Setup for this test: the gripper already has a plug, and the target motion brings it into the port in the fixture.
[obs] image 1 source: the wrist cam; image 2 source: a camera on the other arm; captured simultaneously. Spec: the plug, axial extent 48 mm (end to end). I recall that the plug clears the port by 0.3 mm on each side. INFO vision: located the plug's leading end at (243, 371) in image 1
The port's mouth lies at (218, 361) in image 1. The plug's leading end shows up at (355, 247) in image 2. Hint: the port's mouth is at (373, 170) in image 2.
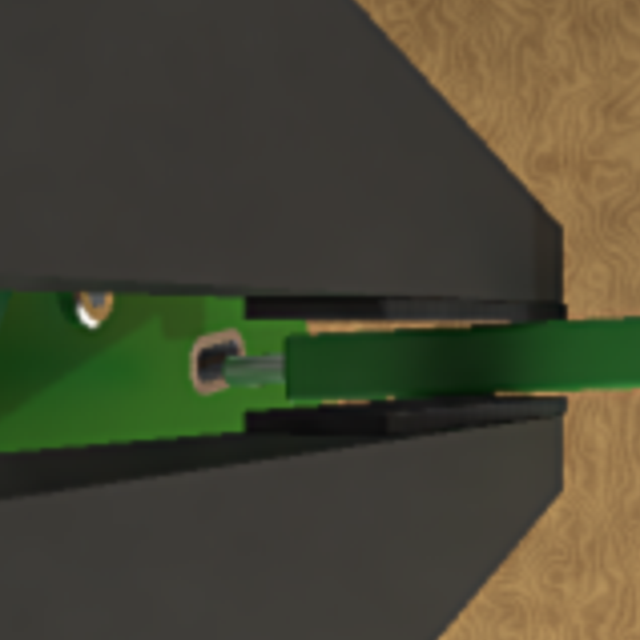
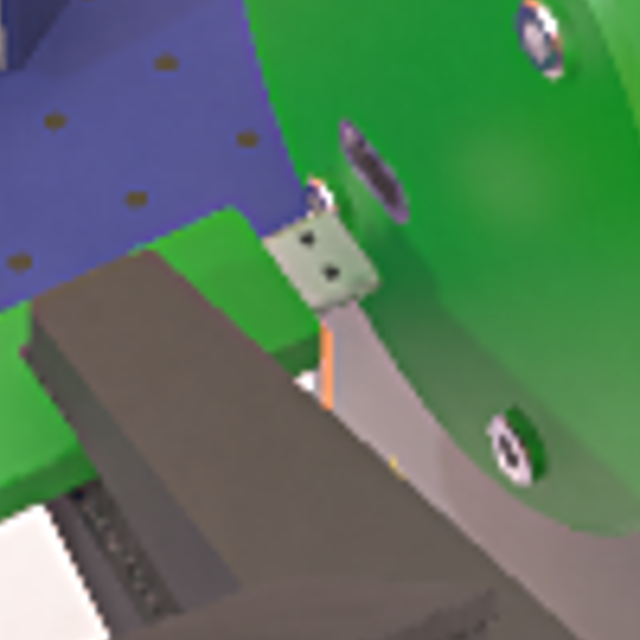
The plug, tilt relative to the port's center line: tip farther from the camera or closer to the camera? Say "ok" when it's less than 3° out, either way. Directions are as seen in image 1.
ok

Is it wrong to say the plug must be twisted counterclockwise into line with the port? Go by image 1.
No

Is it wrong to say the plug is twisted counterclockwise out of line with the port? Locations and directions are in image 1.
Yes

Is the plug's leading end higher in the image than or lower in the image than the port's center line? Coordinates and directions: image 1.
Lower

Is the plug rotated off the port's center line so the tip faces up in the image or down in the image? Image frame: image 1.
Down

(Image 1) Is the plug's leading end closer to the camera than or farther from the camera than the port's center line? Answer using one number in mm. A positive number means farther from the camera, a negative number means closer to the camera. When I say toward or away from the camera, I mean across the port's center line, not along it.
-6.5

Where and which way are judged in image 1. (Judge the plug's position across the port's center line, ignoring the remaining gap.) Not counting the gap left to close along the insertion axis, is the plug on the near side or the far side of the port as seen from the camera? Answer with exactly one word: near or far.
near

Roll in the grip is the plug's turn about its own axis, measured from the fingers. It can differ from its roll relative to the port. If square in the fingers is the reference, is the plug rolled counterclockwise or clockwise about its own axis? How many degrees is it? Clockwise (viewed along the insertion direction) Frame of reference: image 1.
0°
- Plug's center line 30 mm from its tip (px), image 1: (577, 355)
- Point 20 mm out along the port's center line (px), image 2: (151, 261)
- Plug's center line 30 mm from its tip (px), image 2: (15, 410)
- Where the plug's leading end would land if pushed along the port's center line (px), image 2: (415, 222)
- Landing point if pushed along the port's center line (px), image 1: (185, 371)

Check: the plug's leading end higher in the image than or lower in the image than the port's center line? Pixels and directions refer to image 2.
Lower

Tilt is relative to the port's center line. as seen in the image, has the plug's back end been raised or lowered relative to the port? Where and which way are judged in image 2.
it's been lowered.

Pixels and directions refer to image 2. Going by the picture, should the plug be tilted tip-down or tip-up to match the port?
tip-down
